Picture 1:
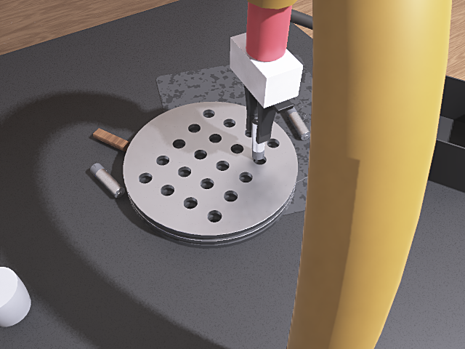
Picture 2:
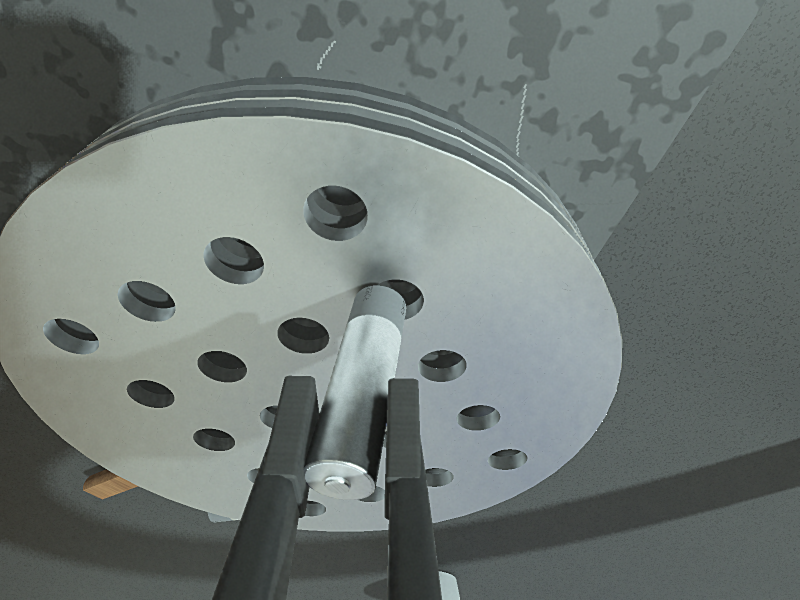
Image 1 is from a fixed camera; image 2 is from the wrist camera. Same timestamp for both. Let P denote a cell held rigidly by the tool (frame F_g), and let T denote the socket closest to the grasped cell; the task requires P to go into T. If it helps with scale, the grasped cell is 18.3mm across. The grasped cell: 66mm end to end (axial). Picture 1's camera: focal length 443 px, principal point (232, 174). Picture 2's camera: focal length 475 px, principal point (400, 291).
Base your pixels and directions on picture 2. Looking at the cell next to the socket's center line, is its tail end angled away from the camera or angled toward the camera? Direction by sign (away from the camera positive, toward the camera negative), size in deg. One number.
-1
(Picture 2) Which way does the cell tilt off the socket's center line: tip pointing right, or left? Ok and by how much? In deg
Right, 7 degrees
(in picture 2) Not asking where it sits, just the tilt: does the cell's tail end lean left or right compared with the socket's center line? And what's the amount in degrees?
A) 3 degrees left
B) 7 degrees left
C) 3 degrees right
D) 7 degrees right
B
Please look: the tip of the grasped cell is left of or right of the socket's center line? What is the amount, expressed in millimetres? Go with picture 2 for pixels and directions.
Left, 6 mm
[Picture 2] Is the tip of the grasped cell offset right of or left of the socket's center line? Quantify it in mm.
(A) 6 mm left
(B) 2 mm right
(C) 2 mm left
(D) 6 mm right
A
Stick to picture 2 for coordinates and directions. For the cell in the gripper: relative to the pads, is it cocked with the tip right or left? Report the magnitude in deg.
Right, 7 degrees
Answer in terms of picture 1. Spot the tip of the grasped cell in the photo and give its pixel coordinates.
(258, 155)
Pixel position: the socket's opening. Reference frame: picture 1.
(259, 159)
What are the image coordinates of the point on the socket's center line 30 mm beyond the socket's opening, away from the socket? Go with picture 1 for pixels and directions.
(261, 145)
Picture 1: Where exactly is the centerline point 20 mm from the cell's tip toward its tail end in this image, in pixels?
(258, 145)
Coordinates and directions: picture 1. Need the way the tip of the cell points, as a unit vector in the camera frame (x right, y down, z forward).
[0.03, 0.71, 0.71]
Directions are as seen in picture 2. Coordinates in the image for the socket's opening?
(396, 300)
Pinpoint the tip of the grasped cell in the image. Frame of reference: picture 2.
(380, 305)
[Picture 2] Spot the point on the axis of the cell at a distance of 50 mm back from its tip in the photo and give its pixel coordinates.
(350, 429)
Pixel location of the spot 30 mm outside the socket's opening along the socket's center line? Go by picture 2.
(394, 366)
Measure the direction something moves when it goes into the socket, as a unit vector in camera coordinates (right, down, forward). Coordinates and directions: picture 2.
[0.01, -0.65, 0.76]
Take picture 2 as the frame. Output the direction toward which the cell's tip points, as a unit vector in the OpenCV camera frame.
[0.12, -0.63, 0.76]
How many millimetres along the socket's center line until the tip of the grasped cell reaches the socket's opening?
3 mm
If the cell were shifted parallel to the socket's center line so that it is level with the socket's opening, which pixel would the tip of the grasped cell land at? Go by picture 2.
(380, 300)
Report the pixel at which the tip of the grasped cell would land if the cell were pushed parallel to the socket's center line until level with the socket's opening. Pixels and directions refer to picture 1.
(258, 157)
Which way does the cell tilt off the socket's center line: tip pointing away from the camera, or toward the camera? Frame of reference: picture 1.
Toward
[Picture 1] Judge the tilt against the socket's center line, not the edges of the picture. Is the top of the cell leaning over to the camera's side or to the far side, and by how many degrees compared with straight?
To the far side, 6 degrees.
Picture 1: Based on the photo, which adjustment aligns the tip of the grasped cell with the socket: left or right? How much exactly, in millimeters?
Right, 3 mm
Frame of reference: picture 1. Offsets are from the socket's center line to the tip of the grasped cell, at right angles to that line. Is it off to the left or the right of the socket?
left
